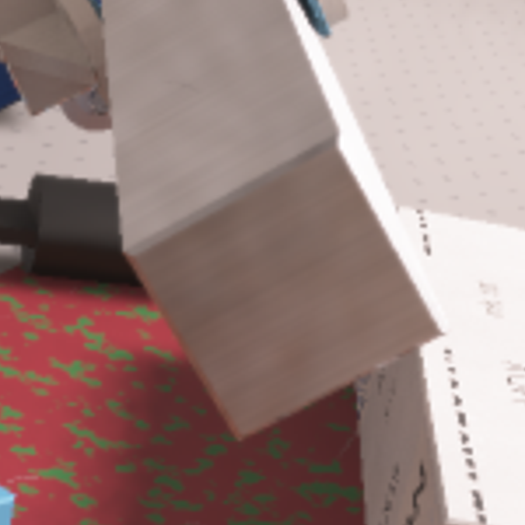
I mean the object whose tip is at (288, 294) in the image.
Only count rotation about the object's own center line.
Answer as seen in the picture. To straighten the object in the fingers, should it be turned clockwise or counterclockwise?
clockwise
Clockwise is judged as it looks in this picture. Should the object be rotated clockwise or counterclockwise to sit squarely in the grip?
clockwise
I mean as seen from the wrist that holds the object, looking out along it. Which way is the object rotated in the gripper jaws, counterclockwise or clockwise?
clockwise
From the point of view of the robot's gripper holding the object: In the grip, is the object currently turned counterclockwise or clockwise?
clockwise
